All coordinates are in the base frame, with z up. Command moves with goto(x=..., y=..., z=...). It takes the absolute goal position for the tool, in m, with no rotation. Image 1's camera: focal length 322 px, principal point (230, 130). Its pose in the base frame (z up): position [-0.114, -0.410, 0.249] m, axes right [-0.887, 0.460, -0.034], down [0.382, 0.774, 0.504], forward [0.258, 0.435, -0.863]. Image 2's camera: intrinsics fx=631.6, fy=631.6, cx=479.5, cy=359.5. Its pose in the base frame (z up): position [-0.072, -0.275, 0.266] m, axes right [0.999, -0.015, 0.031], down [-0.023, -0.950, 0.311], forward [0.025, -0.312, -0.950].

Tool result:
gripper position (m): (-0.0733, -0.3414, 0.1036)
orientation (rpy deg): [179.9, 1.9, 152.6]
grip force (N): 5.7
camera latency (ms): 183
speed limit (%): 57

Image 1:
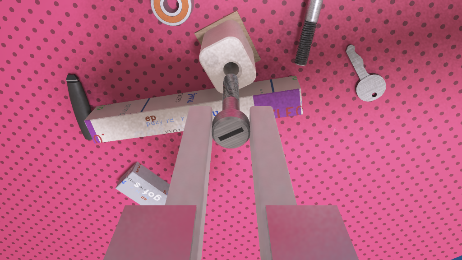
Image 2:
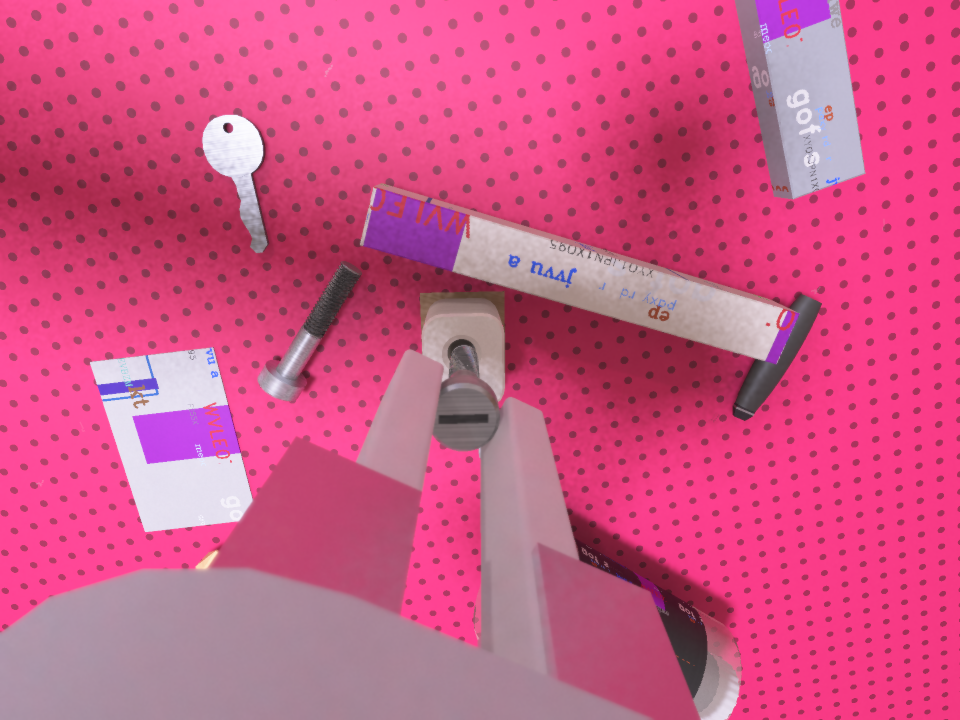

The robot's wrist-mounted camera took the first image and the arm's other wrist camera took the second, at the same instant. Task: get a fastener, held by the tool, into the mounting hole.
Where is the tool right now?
(-0.0733, -0.3414, 0.1036)
